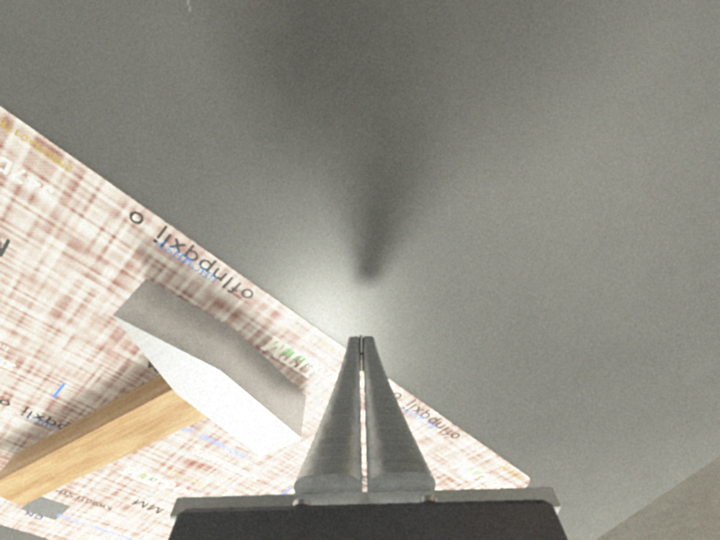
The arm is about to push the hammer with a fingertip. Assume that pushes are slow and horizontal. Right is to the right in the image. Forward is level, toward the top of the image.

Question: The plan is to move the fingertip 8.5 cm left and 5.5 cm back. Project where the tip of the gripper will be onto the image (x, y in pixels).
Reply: [203, 420]

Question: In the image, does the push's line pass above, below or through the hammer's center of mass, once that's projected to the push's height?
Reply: Below it

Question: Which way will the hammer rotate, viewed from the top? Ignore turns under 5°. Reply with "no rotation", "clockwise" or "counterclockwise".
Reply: clockwise

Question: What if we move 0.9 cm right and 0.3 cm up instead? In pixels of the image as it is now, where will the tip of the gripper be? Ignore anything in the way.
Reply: [381, 345]

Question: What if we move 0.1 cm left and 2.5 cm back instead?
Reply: [358, 378]
